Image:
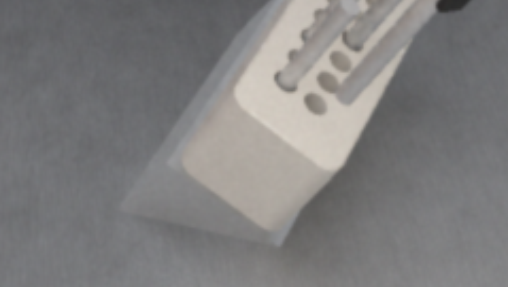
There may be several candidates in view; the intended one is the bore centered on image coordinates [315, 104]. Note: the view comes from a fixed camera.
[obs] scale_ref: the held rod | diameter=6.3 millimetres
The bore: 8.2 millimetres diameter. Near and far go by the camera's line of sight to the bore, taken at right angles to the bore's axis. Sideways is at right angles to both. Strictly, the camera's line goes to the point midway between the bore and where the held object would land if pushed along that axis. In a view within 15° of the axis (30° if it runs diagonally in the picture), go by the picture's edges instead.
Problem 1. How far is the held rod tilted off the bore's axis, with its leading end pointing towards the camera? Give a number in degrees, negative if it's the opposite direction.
+0.3

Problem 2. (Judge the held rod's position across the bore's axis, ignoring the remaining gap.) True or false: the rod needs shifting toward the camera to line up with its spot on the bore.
False

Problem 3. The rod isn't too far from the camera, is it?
No, it isn't.

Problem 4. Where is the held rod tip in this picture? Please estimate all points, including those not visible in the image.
(343, 96)

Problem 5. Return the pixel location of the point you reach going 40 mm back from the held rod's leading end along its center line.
(419, 12)

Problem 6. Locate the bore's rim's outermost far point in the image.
(321, 97)

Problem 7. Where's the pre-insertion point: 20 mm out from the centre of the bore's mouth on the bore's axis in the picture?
(349, 66)

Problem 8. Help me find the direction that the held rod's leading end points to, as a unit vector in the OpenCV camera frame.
[-0.48, 0.44, 0.76]

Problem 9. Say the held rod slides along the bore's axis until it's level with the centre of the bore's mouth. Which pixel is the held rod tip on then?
(311, 132)

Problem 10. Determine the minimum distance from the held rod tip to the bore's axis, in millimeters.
11.3 mm
